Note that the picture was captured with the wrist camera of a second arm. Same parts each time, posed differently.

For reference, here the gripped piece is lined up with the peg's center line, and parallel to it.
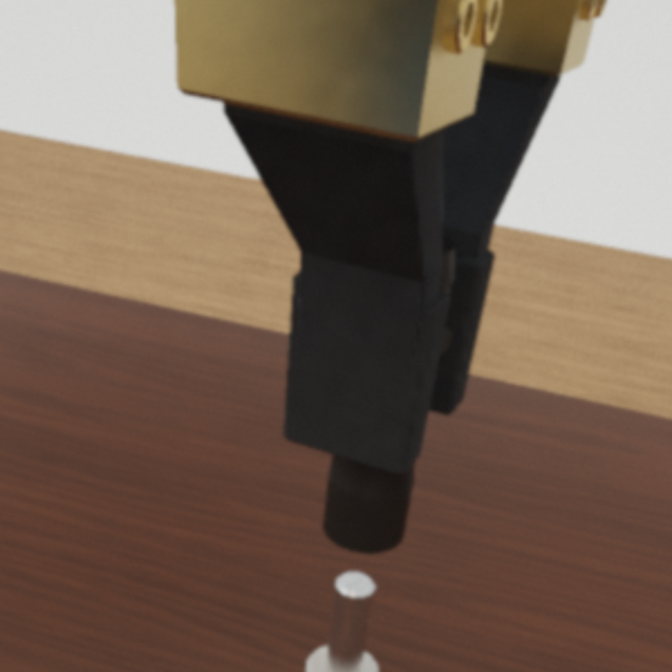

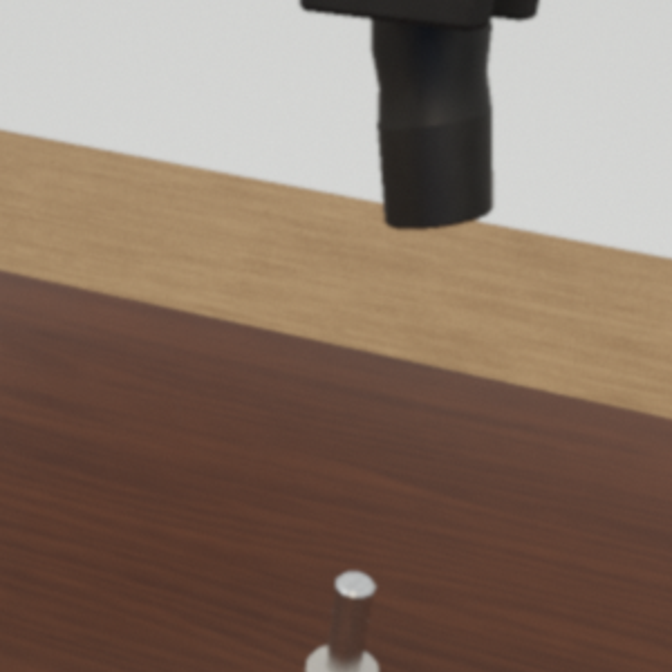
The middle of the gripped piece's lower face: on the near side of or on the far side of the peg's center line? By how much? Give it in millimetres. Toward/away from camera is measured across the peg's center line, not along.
far side, 0.6 mm

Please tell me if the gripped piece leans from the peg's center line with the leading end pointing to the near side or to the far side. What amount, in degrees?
near side, 3°

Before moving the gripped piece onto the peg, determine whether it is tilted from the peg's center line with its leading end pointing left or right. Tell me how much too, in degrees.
right, 14°

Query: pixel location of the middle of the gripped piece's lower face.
(438, 217)

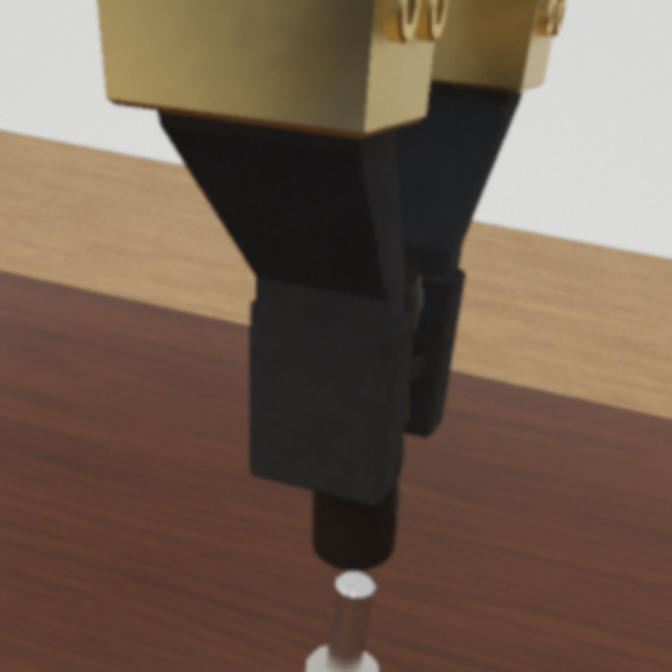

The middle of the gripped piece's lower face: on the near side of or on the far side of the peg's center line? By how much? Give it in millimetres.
near side, 2.6 mm

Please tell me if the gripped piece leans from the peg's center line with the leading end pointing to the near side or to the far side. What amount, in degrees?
far side, 8°

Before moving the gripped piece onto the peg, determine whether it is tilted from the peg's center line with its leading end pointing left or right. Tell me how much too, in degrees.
right, 3°

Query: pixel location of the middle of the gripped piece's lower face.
(353, 543)

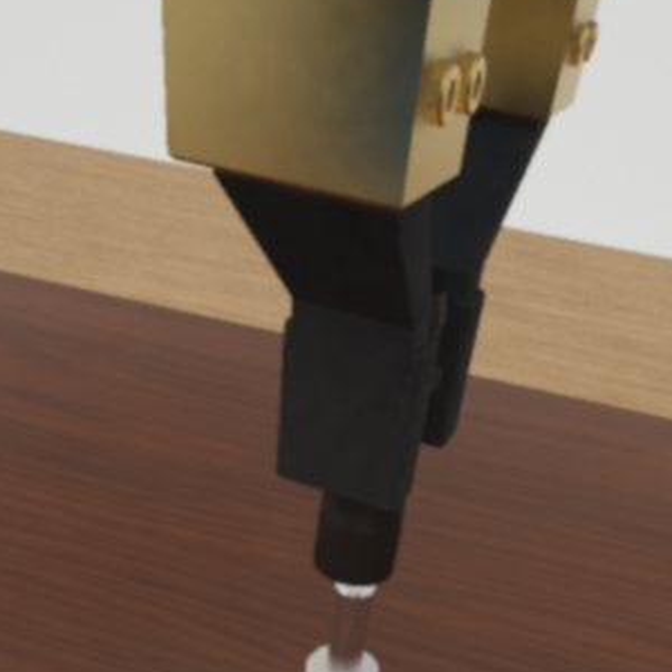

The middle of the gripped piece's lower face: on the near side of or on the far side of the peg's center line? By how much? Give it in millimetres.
near side, 3.8 mm

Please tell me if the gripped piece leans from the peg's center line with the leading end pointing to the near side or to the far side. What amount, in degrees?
near side, 2°

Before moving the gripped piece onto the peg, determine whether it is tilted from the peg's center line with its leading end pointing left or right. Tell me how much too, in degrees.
left, 1°

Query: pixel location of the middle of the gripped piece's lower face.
(353, 564)

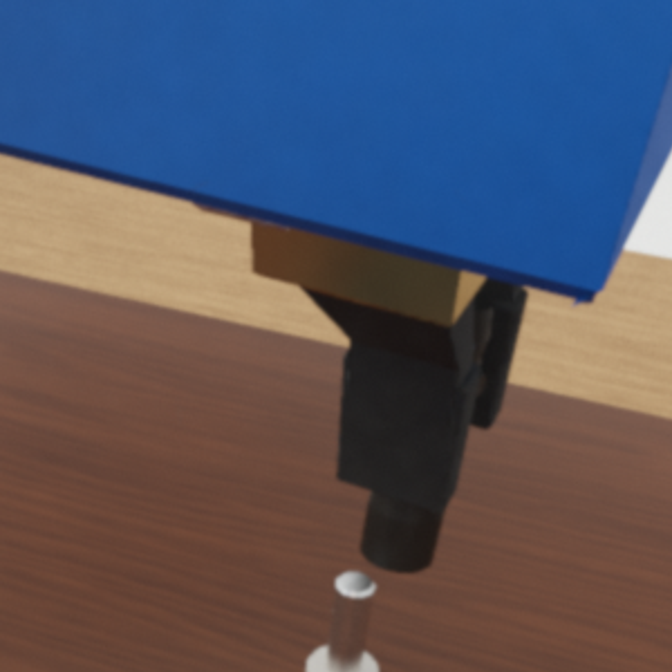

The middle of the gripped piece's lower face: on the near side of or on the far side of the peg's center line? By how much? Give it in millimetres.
far side, 10.5 mm

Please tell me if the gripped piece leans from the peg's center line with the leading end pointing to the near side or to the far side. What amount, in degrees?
near side, 4°

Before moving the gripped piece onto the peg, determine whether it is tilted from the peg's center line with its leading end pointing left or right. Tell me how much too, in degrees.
left, 2°

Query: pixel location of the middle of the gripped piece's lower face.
(396, 553)

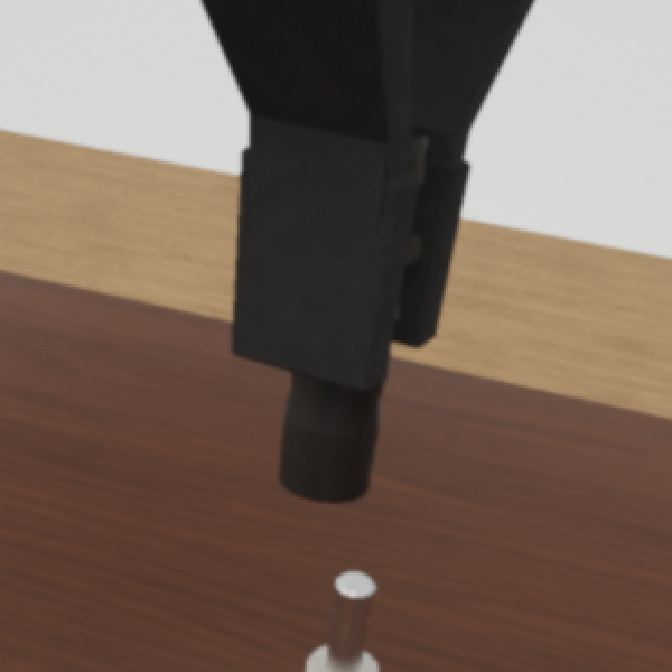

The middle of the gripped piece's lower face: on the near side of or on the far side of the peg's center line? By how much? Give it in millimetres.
near side, 7.6 mm

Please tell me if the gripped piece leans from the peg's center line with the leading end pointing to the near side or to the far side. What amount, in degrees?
near side, 4°

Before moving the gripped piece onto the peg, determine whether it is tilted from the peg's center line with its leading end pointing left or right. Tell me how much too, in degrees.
left, 2°

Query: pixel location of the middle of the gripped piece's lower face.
(323, 482)

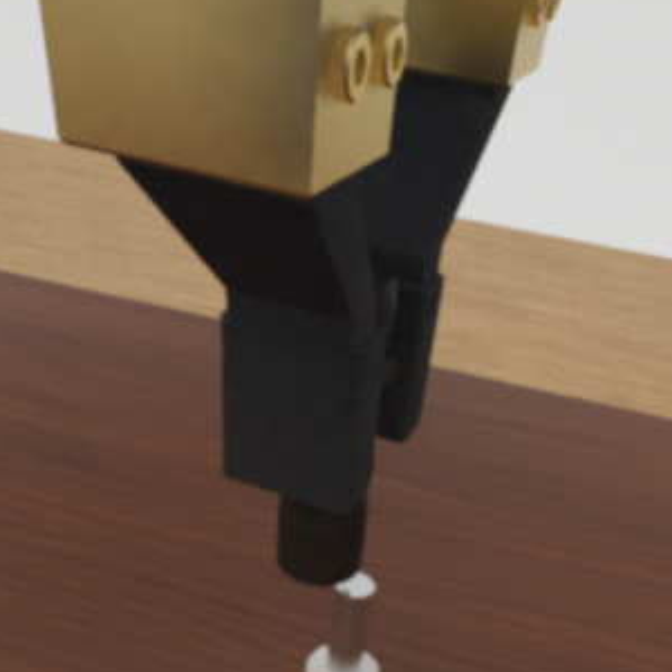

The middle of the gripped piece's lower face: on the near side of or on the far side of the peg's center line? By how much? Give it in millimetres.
near side, 8.6 mm

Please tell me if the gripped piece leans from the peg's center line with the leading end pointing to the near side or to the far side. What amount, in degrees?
far side, 2°

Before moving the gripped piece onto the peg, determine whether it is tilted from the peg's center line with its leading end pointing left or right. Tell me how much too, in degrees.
right, 1°

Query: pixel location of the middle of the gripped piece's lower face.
(318, 560)

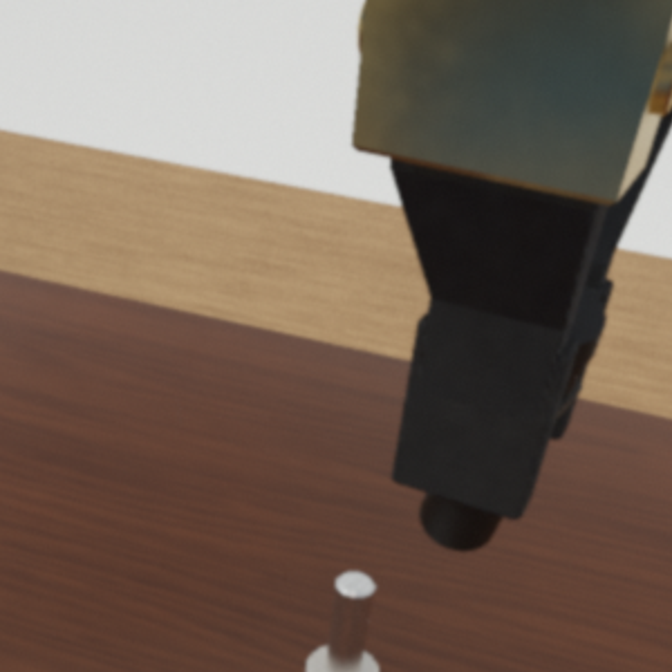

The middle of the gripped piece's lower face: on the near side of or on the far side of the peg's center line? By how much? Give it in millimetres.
far side, 9.9 mm

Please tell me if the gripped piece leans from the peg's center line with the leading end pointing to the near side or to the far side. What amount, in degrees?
far side, 20°

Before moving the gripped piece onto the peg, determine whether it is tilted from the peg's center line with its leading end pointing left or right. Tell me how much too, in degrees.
left, 6°

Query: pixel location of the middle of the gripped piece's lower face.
(457, 519)
